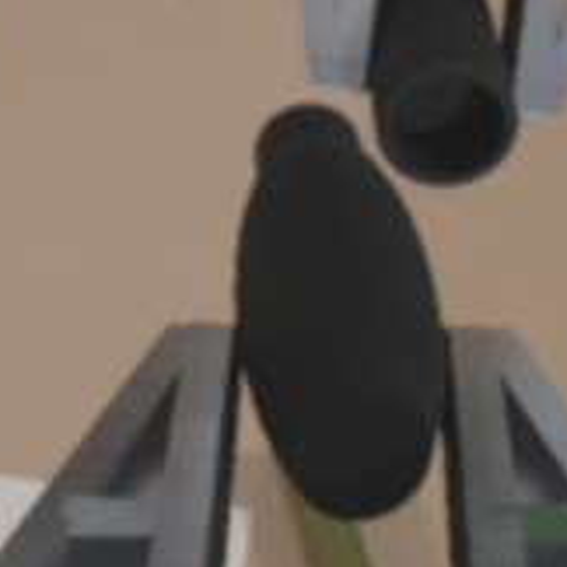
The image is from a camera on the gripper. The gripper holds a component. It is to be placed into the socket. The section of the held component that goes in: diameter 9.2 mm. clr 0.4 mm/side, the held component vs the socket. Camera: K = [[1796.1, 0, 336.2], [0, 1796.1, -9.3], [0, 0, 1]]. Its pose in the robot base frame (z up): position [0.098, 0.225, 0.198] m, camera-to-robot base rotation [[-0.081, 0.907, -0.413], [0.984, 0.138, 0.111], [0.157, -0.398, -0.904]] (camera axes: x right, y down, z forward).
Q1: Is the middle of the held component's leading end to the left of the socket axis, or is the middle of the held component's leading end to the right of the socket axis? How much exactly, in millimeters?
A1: 12.1 mm left

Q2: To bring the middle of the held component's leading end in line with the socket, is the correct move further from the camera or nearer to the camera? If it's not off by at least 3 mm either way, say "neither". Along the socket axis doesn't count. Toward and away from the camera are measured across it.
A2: neither

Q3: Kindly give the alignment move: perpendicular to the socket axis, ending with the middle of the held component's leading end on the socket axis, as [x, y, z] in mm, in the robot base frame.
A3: [-2.4, 11.5, 2.8]

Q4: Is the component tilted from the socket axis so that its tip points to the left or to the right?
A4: left

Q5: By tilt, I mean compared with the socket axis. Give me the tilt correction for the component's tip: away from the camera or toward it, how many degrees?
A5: Toward the camera, 2°

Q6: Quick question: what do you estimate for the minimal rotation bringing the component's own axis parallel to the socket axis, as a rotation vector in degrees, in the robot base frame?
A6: [2, 3, -2]

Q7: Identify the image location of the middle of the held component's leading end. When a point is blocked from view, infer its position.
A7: (307, 149)

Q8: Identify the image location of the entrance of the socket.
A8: (447, 127)

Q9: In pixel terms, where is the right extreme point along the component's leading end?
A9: (358, 141)

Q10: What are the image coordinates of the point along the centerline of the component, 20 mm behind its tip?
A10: (329, 272)

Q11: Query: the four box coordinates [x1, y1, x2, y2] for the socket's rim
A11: [389, 75, 505, 177]

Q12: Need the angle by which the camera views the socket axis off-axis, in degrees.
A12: 30

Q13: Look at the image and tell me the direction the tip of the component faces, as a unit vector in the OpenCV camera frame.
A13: [-0.10, -0.38, 0.92]

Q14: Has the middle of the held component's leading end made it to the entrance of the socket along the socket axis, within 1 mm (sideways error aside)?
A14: yes

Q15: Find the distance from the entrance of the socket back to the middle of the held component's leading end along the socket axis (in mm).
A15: 0.5

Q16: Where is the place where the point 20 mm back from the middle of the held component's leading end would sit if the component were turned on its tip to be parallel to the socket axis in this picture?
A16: (314, 283)

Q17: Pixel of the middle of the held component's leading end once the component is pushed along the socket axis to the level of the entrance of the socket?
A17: (307, 146)
